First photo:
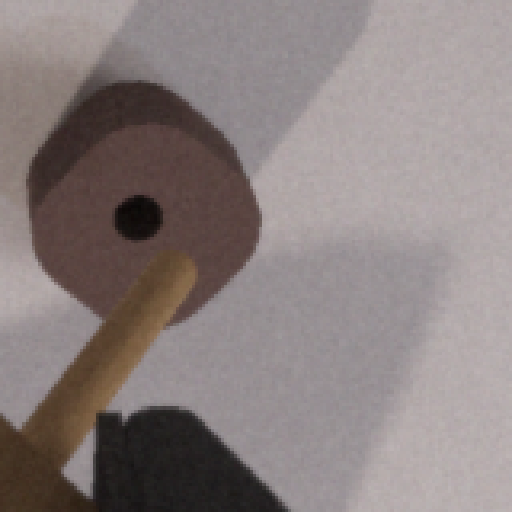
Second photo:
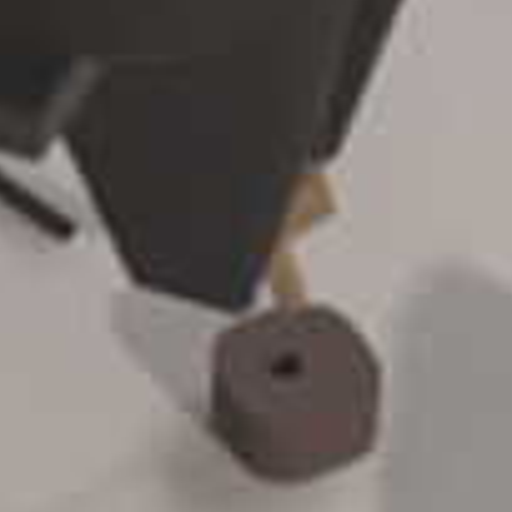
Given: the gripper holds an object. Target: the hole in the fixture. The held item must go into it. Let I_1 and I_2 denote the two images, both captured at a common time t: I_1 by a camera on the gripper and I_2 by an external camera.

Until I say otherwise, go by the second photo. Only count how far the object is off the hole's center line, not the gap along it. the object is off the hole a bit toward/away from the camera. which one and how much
away, 2.0 mm
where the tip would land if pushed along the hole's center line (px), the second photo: [288, 353]
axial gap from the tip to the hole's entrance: 10.1 mm
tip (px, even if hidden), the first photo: [175, 268]
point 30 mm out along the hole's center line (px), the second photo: [288, 195]
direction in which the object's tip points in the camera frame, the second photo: [0.23, 0.33, 0.92]
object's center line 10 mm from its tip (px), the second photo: [280, 272]
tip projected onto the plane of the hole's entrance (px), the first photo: [160, 217]
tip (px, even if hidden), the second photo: [290, 297]
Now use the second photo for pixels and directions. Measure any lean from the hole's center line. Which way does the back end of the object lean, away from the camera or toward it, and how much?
Toward the camera, 26 degrees.
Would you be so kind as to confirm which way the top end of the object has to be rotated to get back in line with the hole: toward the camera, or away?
Away
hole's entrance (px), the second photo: [283, 364]
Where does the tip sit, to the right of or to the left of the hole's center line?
right
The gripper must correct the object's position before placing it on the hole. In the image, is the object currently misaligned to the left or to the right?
To the right
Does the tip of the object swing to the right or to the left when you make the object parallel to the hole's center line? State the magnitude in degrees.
7 degrees left
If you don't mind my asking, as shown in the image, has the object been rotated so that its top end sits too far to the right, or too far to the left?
Its top end sits 7° too far to the left.
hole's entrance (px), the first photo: [138, 218]
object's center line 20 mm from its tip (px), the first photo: [88, 385]
